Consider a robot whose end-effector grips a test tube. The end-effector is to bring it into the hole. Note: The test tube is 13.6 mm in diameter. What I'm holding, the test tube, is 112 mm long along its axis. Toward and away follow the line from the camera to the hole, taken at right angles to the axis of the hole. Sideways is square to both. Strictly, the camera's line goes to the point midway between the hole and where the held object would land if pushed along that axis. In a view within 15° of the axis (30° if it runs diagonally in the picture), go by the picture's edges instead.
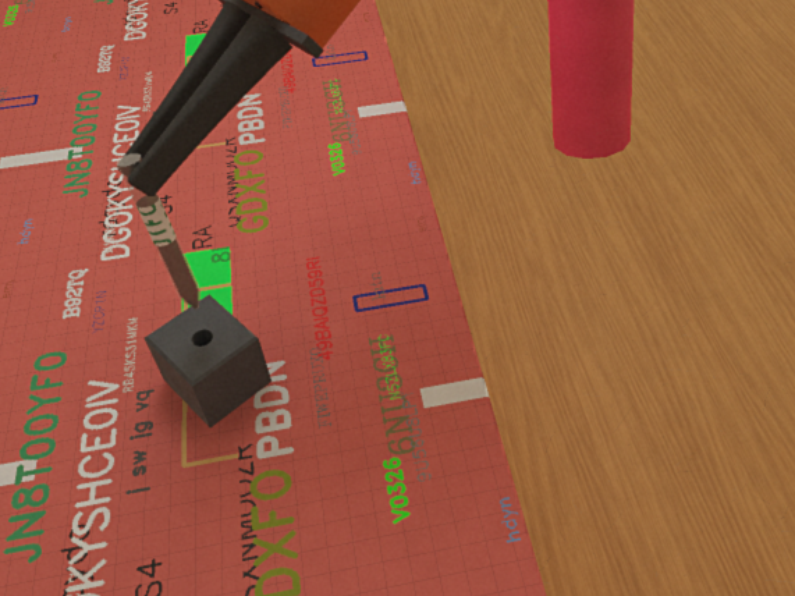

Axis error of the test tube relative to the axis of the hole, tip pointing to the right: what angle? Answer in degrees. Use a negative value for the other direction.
3
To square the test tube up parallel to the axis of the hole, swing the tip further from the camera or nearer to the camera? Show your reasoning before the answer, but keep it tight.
If it were straight, the test tube would be seen about 43° from end-on
It's seen about 55° from end-on
Its rear end leans 55 - 43 = 12° further from the camera, so its tip points nearer to the camera
Answer: Further
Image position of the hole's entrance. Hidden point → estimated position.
(202, 337)
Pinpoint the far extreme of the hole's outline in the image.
(199, 330)
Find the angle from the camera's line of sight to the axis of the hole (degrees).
41 degrees
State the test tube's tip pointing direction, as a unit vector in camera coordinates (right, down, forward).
[0.16, 0.77, 0.62]
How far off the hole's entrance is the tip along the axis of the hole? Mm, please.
25.0 mm
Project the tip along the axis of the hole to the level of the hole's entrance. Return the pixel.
(205, 331)
